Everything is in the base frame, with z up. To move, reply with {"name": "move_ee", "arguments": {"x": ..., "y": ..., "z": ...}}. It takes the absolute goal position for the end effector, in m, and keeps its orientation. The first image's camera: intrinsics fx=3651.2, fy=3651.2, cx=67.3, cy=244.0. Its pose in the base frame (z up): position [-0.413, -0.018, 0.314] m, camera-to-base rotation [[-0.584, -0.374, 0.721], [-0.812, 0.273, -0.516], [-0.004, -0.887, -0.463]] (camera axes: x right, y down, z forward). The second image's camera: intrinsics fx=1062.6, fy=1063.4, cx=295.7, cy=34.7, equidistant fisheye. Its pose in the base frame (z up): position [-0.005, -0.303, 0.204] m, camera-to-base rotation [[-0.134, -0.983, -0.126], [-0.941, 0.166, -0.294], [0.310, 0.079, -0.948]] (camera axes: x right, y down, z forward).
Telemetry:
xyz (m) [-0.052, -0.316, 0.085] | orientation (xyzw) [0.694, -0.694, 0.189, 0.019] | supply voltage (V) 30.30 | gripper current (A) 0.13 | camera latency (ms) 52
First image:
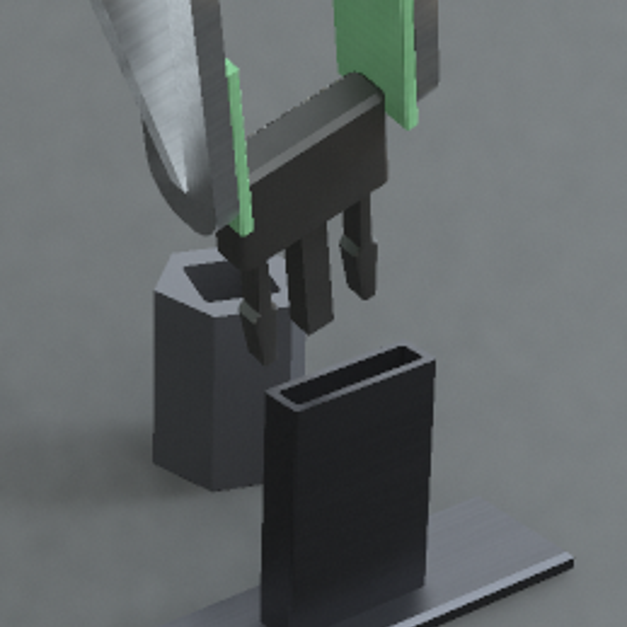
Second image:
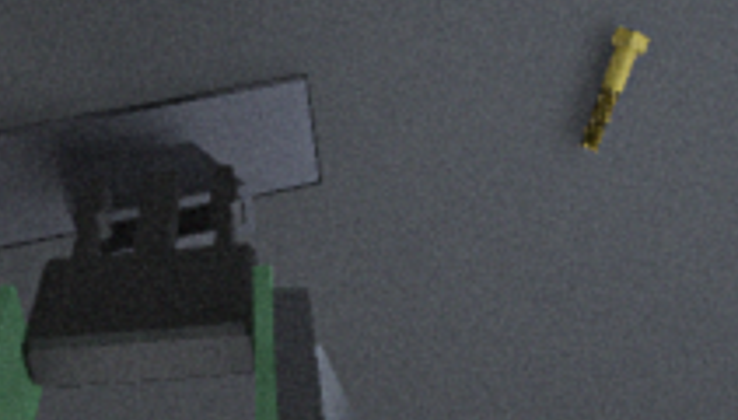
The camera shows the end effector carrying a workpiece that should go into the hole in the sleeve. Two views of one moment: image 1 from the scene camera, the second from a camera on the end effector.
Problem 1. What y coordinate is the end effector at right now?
-0.316
